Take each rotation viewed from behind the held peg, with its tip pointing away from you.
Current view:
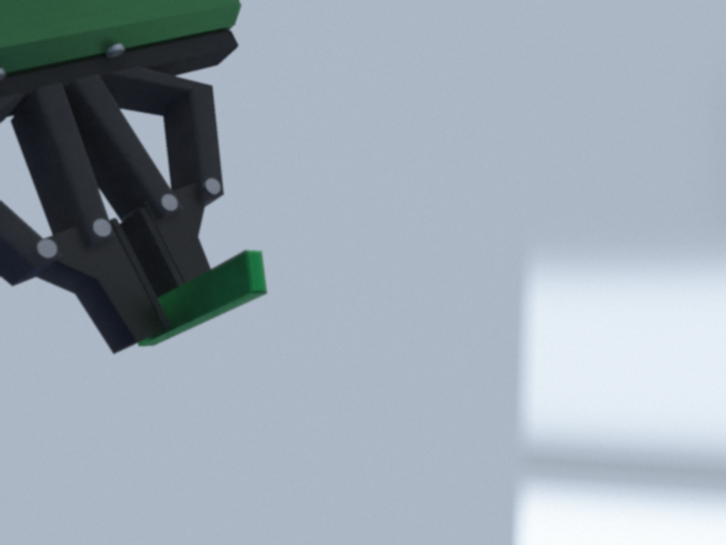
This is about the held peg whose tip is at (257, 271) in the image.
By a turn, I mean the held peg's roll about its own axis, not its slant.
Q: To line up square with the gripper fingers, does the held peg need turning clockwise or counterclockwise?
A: clockwise
